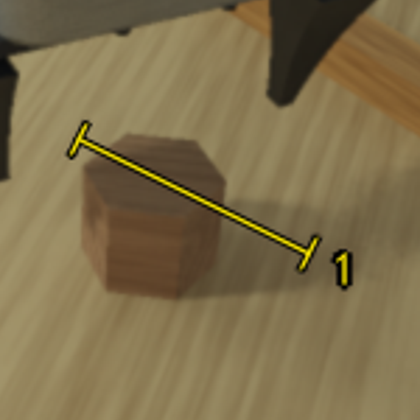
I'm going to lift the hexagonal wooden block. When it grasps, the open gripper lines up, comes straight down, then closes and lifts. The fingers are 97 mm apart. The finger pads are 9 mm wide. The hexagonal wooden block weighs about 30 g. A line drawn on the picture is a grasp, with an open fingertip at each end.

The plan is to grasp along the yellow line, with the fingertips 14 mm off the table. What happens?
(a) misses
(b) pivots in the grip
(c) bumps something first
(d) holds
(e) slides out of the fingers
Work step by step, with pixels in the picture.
Open fingertips: [78, 139] and [308, 253]
Way in: clear.
The fingers overlap it by 22 mm from their tips.
They meet a corner or a slope.
That's too steep for friction to hold.
Answer: e
